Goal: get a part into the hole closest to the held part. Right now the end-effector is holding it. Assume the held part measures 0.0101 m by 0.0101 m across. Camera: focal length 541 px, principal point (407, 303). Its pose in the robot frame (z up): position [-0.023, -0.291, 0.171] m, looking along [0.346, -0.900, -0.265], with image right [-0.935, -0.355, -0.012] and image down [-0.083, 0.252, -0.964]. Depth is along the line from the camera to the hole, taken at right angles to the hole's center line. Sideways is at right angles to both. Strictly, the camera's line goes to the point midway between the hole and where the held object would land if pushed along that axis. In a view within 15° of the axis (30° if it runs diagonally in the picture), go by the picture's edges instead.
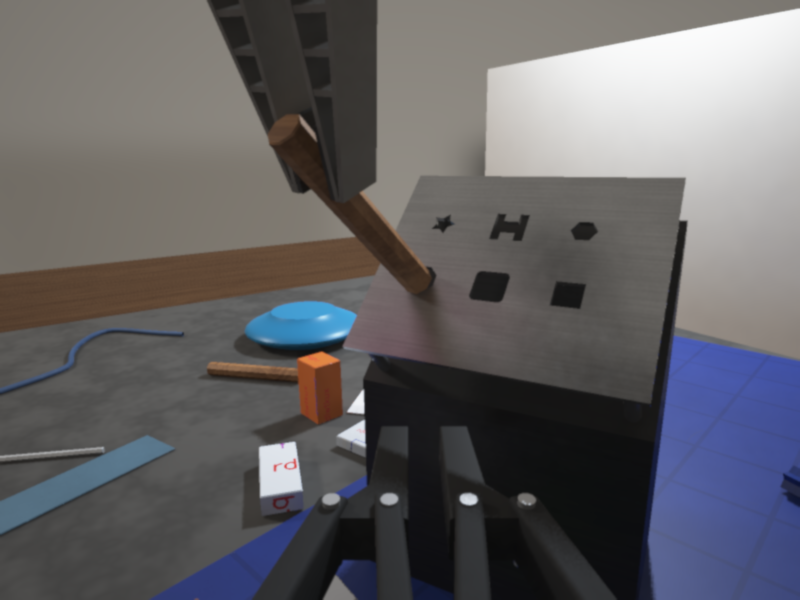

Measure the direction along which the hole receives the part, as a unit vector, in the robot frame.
[-0.09, -0.67, -0.73]
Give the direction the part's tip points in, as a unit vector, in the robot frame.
[-0.20, -0.73, -0.66]
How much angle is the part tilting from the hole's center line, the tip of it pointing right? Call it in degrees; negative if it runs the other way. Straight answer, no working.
8
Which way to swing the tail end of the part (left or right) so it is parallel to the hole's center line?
right
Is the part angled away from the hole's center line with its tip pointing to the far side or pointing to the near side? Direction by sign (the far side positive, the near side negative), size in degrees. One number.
0
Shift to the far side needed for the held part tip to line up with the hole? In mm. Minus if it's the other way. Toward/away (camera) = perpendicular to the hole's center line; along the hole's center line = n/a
2
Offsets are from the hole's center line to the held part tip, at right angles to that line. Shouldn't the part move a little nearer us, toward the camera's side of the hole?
No
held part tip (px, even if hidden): (418, 281)
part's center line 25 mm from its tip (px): (385, 244)
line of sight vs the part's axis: 42°
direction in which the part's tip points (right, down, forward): [0.46, 0.47, 0.76]
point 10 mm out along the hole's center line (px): (411, 262)
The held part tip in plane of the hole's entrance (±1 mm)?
yes
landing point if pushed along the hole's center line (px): (419, 283)
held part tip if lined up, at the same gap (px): (419, 277)
